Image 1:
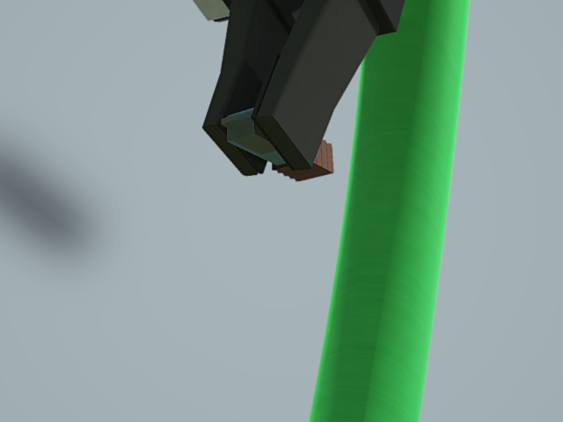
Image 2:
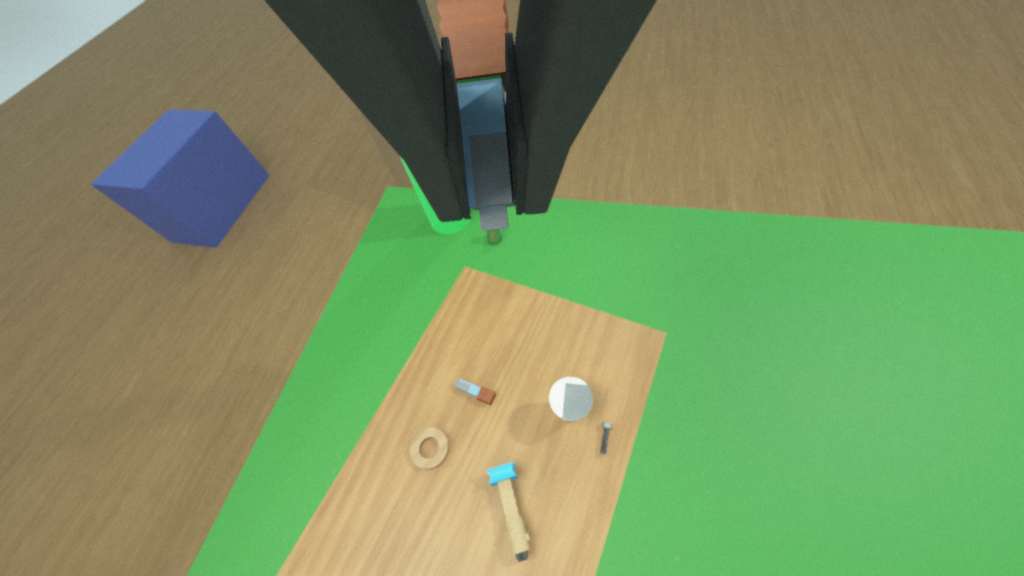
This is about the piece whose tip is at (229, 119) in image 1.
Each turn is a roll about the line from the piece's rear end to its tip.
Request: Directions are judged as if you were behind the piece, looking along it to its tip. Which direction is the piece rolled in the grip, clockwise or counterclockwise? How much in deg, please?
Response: 7° clockwise
